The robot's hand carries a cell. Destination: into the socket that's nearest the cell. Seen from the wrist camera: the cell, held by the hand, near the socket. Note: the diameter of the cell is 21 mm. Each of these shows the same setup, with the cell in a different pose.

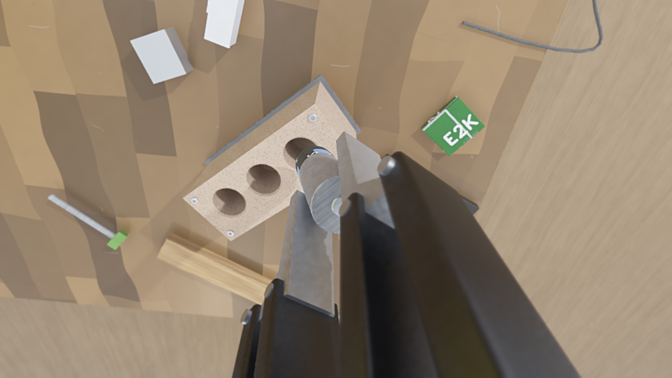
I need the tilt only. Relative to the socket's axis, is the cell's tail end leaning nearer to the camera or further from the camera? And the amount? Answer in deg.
nearer, 17.7°
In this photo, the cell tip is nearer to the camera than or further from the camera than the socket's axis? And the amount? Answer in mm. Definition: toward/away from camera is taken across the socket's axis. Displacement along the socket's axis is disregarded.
nearer, 5.2 mm
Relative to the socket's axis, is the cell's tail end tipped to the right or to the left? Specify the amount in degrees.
right, 8.1°
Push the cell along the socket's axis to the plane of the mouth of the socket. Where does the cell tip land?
(317, 150)
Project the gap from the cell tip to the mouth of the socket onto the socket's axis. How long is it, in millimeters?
19.0 mm

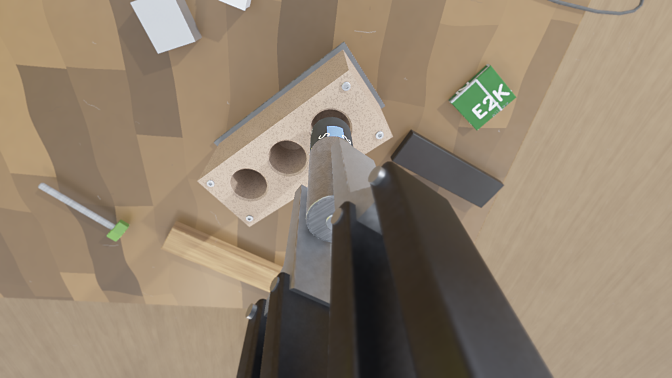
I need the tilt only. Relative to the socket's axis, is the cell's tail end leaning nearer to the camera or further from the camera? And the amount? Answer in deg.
0.0°
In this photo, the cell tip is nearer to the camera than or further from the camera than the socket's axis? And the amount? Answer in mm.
0.0 mm
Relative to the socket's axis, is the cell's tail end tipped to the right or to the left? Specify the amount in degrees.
0.0°
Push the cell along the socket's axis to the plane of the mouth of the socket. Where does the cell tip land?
(330, 129)
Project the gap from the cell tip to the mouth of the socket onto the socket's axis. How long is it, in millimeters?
8.5 mm

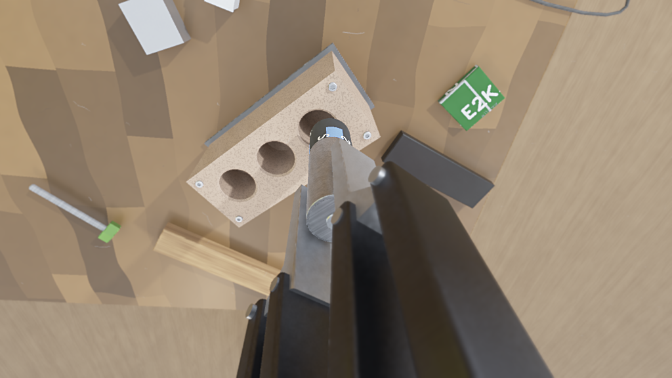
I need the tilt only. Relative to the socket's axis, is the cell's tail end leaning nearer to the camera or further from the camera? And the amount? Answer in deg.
nearer, 0.4°
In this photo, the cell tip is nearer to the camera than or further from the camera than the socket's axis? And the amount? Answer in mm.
further, 0.3 mm
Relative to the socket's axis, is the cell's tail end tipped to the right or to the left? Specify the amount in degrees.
right, 0.3°
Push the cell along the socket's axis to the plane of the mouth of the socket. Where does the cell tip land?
(329, 130)
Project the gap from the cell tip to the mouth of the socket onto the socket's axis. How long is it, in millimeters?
9.3 mm

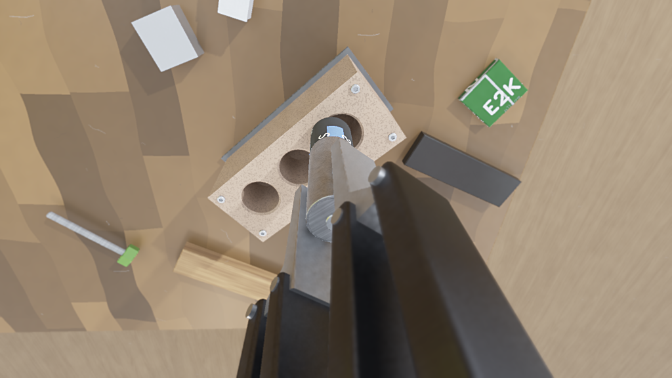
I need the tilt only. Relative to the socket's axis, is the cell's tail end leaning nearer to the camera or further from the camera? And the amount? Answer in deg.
further, 2.2°
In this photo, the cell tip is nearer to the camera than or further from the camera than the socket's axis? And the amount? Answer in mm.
nearer, 0.9 mm
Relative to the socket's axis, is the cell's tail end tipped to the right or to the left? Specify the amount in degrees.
left, 1.8°
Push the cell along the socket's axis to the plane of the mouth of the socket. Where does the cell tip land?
(330, 134)
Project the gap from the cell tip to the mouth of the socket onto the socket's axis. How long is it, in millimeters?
1.4 mm
